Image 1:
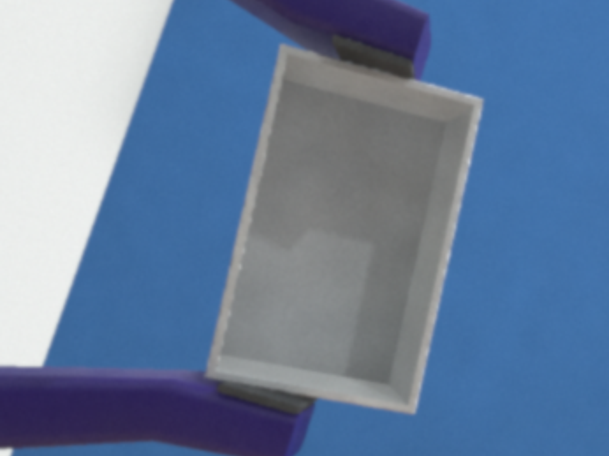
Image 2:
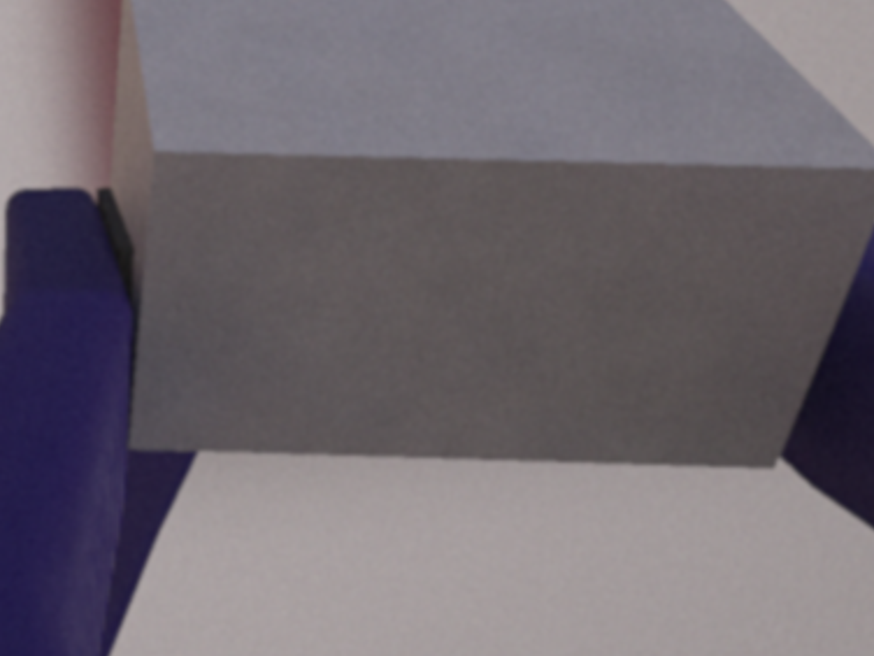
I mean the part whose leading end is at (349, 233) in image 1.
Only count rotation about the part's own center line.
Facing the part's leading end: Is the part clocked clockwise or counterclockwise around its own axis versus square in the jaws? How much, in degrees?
Counterclockwise, 5.2 degrees
